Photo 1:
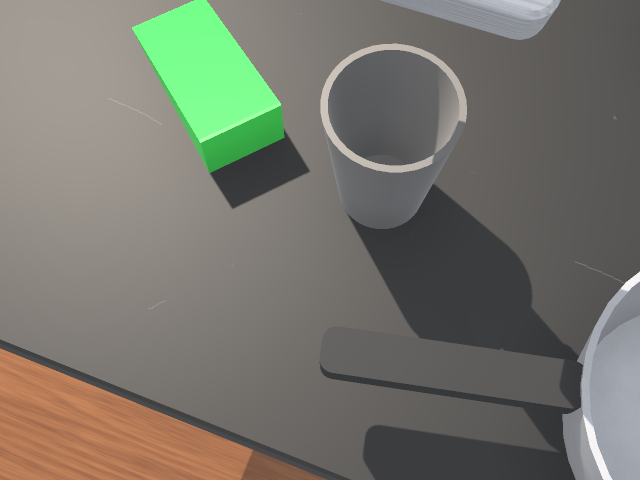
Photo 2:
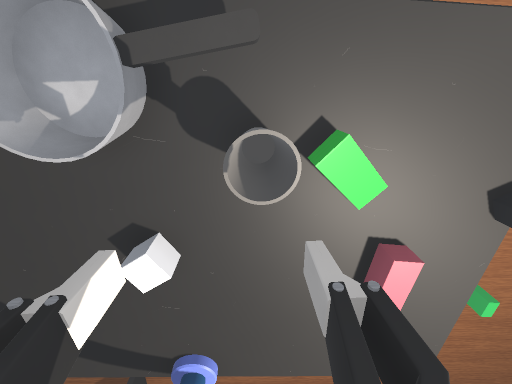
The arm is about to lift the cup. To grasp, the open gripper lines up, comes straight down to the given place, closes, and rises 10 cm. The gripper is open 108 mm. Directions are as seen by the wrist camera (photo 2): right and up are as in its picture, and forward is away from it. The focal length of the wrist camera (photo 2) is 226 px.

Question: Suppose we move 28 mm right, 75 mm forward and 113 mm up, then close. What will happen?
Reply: It slips out as the fingers close.

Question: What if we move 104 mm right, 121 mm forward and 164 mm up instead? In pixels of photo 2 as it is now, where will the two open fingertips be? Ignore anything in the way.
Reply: (278, 84) and (373, 81)

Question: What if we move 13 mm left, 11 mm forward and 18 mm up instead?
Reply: (109, 232) and (279, 224)

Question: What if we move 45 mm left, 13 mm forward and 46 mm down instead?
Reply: (63, 330) and (231, 322)

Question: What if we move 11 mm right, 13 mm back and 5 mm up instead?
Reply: (127, 264) and (330, 255)

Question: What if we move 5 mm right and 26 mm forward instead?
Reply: (149, 254) and (302, 247)

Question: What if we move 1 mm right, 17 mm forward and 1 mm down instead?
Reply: (137, 259) and (300, 252)

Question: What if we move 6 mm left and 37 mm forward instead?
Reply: (142, 249) and (286, 243)

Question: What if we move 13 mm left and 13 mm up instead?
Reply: (98, 243) and (282, 235)
